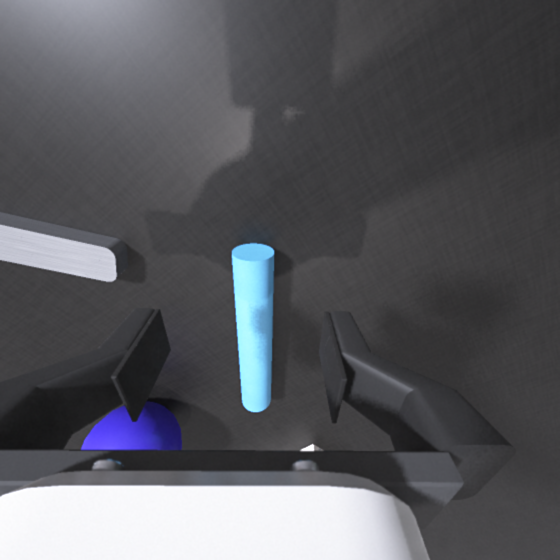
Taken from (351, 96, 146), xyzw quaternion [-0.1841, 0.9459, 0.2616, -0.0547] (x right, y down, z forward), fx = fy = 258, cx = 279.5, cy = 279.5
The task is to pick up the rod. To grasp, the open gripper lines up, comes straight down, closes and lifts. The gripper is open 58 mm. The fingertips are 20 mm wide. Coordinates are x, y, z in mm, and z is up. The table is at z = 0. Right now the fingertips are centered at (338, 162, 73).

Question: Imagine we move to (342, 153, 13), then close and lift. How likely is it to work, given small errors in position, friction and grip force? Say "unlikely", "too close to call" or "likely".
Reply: likely
